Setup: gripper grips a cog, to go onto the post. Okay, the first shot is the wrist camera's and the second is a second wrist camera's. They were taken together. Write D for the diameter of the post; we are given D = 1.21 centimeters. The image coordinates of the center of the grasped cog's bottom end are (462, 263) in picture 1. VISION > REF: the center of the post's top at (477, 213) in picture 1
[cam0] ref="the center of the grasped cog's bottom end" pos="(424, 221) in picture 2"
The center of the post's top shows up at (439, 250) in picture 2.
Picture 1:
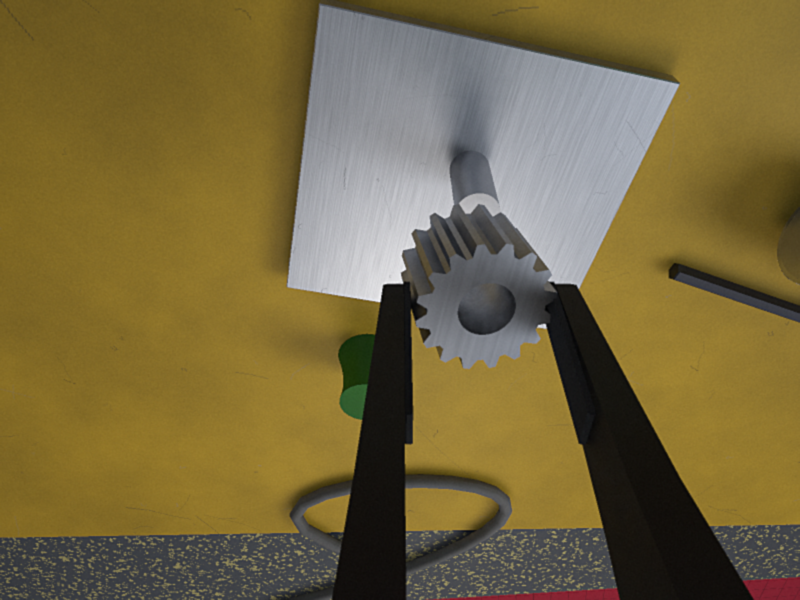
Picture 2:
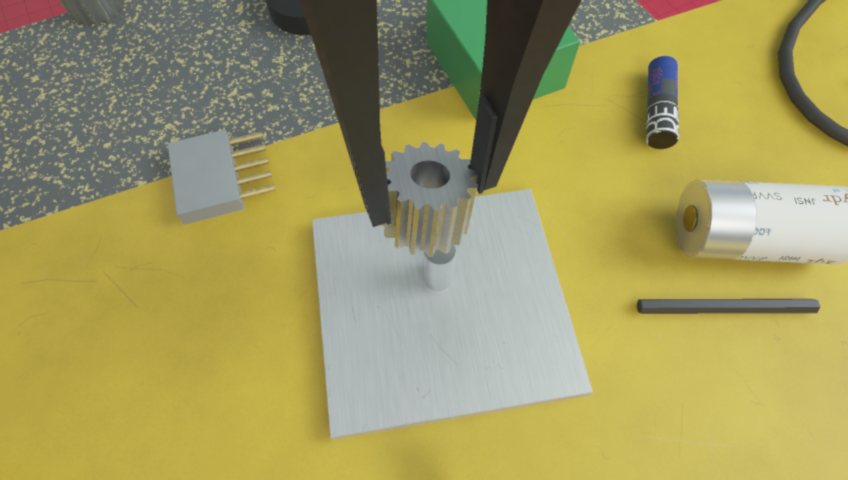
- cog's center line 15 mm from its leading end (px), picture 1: (478, 293)
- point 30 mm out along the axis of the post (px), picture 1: (490, 280)
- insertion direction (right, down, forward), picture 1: [0.00, -0.63, 0.78]
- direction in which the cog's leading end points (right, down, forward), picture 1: [-0.14, -0.49, 0.86]
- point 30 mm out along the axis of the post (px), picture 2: (442, 209)
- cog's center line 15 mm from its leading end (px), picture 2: (428, 190)
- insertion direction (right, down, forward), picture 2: [-0.01, 0.46, 0.89]
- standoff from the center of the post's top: 24 mm
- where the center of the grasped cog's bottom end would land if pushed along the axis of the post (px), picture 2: (424, 253)
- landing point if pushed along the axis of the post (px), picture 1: (455, 210)

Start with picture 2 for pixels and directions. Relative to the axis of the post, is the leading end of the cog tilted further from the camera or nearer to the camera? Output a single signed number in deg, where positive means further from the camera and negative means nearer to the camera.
-12

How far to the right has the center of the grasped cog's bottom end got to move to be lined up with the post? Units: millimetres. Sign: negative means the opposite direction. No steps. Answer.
6

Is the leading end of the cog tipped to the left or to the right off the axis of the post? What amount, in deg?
4 degrees left

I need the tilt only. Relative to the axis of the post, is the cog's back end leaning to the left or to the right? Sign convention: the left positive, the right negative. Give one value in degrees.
-4

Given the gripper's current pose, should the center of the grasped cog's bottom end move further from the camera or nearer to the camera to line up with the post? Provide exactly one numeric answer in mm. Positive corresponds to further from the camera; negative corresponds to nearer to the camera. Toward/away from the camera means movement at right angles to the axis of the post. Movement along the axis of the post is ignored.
2

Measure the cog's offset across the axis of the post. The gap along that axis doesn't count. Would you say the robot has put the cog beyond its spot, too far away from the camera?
No

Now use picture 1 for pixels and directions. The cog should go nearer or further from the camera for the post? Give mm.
Further, 2 mm.
